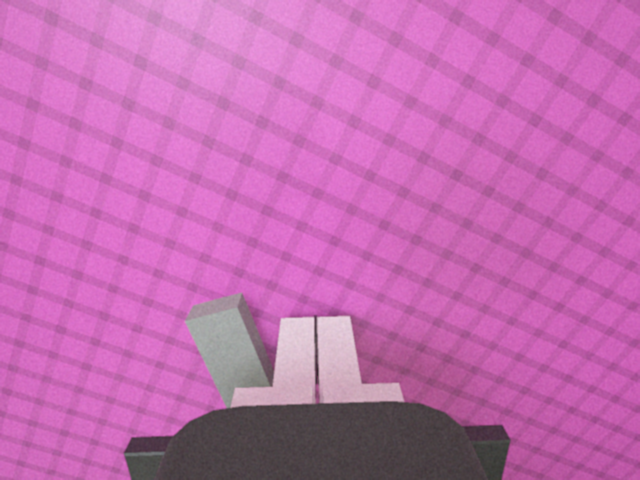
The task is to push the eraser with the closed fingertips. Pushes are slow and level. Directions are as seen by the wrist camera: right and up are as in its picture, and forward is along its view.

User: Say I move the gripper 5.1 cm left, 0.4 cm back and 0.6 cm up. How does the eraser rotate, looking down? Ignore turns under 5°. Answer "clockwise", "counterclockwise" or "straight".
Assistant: counterclockwise
